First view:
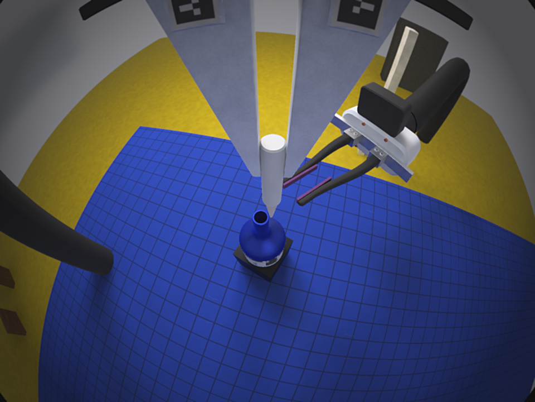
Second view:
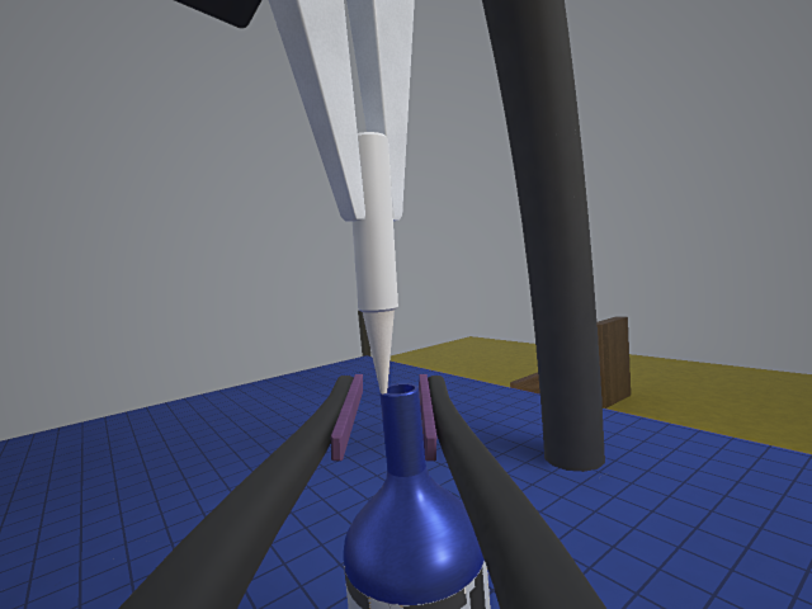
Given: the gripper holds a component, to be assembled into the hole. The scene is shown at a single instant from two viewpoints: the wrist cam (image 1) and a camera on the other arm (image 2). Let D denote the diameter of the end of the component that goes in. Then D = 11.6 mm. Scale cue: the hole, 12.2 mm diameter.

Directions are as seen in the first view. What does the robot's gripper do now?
Swing the component's tail end 2° towards the camera, pivoting on its tip. Shift the component 10 mm left. Then slide it straight in.
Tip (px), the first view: (271, 216)
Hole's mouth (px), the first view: (260, 217)
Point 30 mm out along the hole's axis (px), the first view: (259, 201)
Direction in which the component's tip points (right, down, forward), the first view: [0.01, 0.51, 0.86]
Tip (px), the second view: (383, 392)
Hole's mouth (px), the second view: (399, 389)
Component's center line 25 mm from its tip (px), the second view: (379, 325)
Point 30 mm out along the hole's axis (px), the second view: (392, 311)
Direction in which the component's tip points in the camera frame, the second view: [0.06, 0.99, 0.12]
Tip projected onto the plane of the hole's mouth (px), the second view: (384, 396)
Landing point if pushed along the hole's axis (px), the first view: (271, 217)
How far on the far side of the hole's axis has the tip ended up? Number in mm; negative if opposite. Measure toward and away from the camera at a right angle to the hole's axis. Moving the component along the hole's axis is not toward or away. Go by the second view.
-8
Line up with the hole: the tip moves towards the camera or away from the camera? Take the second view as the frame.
Away
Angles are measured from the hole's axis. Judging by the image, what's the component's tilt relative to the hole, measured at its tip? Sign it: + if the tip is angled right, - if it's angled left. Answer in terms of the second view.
-2°
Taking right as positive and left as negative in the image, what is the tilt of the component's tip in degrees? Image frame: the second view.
-2°
